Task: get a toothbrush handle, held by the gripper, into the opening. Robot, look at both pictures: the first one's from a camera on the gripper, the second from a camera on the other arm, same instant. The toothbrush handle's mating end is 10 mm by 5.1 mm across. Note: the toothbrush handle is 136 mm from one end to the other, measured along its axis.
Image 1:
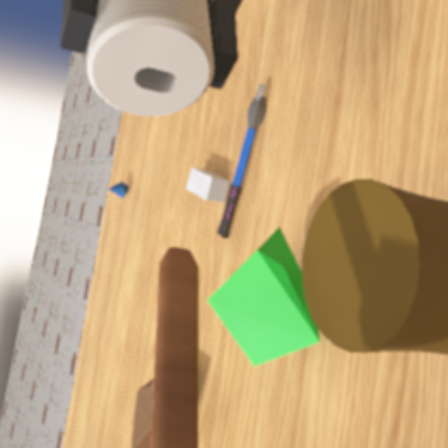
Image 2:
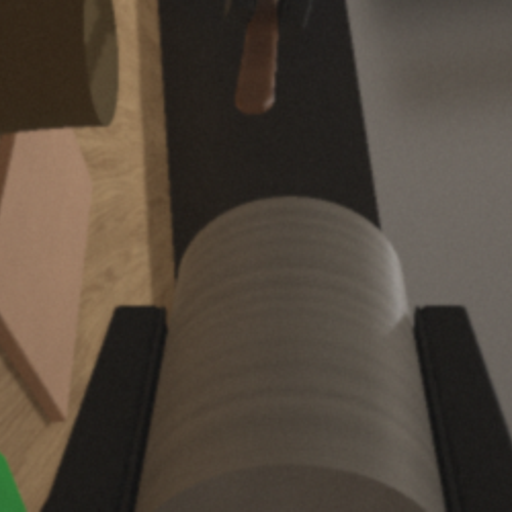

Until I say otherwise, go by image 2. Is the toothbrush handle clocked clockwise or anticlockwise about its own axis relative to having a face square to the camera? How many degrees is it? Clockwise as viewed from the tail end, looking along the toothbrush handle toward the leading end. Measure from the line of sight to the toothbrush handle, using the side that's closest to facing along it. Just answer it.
8° clockwise

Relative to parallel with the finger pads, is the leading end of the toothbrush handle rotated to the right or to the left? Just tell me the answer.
Left

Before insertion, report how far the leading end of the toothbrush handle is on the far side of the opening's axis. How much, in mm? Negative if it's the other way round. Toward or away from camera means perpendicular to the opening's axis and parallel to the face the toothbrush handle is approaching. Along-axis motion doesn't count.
3.9

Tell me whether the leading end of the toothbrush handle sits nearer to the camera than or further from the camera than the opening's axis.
Further

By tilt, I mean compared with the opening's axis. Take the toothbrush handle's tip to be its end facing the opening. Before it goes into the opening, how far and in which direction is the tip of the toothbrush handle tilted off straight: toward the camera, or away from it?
7° toward the camera

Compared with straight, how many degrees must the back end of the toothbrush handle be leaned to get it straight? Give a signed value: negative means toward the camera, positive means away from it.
-7°

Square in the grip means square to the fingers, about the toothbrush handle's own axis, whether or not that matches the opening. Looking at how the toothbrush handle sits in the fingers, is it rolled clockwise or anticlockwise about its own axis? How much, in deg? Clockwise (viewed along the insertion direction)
20° clockwise

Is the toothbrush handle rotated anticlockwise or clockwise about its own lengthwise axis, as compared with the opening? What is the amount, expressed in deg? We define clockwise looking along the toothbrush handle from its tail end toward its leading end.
1° clockwise
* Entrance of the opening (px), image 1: [156, 80]
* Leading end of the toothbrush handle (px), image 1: [179, 250]
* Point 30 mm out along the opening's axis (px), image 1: [156, 150]
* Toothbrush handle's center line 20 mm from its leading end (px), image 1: [177, 330]
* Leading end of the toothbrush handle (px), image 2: [253, 108]
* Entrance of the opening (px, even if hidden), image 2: [277, 289]
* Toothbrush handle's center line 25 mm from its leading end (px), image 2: [258, 66]
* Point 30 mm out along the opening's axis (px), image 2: [279, 173]
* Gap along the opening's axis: 58.7 mm
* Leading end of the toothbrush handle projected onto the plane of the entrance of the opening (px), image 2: [236, 305]
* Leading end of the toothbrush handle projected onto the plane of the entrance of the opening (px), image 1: [174, 94]

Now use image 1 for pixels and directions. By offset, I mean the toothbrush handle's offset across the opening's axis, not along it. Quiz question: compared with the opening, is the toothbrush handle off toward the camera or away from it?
Away from it

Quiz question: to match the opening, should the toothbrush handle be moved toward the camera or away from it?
Toward it
